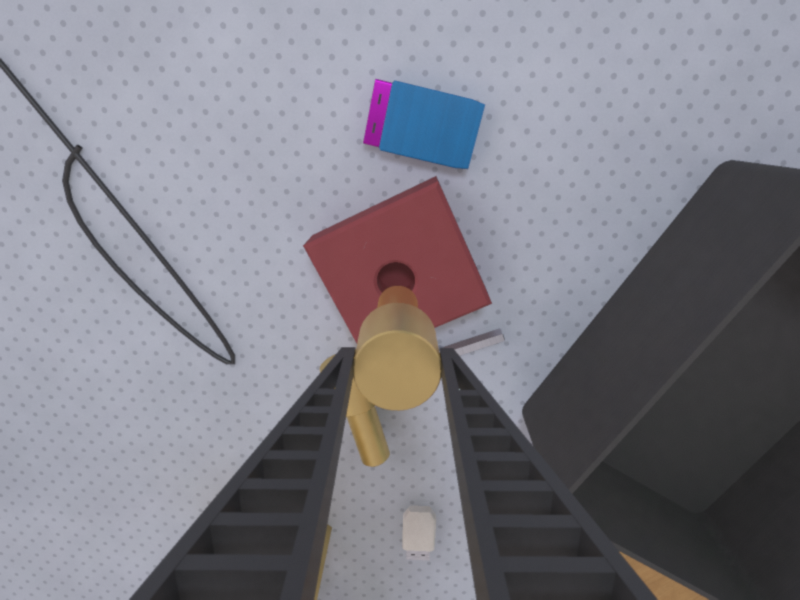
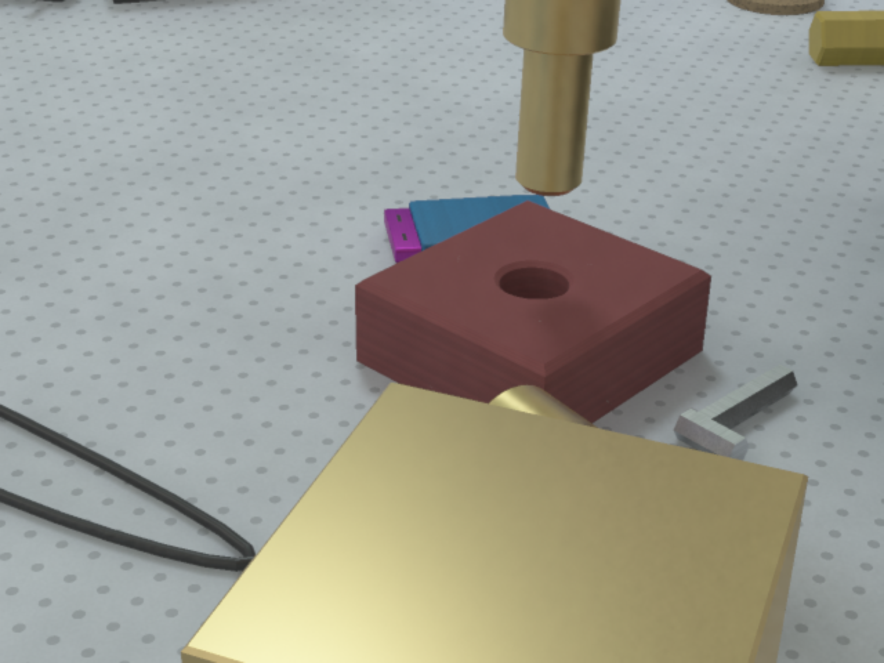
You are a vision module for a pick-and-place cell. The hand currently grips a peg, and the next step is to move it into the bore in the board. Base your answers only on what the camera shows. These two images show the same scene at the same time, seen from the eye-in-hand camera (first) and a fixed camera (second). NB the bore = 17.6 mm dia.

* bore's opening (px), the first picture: [395, 281]
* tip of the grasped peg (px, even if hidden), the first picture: [397, 303]
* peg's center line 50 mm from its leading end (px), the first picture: [397, 355]
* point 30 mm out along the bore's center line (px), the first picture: [392, 304]
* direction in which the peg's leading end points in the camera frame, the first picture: [0.00, -0.32, 0.95]
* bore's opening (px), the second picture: [534, 279]
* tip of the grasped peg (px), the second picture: [548, 186]
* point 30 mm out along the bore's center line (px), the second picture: [540, 169]
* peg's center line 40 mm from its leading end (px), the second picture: [560, 24]
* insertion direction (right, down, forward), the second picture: [-0.01, 0.86, 0.51]
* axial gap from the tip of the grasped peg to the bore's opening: 26 mm
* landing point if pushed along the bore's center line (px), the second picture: [542, 279]
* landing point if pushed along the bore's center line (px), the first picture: [399, 283]

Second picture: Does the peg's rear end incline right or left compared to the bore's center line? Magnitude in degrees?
right, 1°

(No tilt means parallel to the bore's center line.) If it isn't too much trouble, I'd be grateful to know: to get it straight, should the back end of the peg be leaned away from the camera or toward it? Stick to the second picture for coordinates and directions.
Toward
